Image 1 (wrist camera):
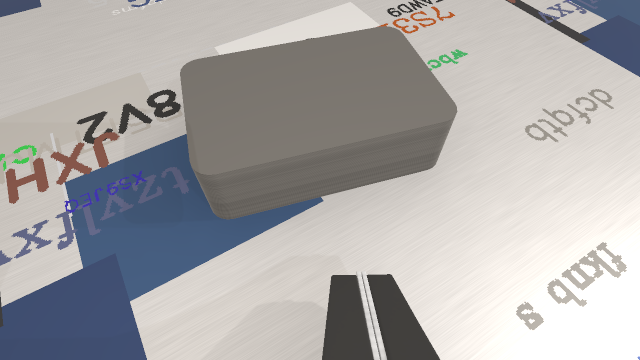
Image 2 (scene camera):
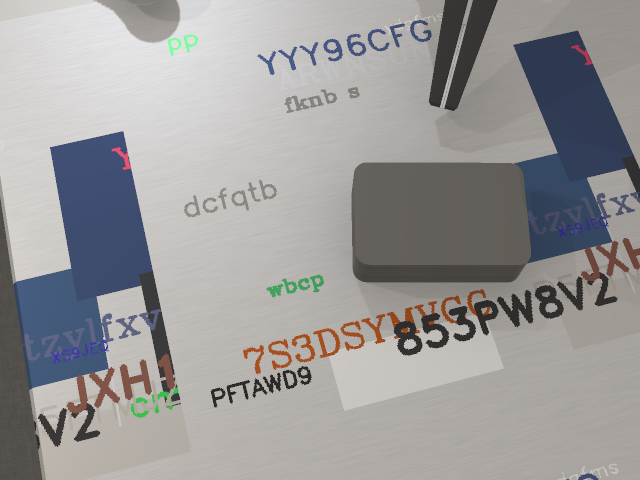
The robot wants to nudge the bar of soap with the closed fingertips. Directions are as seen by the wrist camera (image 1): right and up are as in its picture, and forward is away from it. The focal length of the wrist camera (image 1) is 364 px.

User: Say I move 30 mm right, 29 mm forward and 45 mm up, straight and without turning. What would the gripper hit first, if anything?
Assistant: The bar of soap

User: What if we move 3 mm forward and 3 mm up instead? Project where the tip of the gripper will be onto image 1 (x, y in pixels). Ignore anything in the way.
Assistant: (359, 275)

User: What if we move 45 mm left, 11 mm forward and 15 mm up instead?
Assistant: (192, 227)

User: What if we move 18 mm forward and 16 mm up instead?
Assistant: (353, 218)
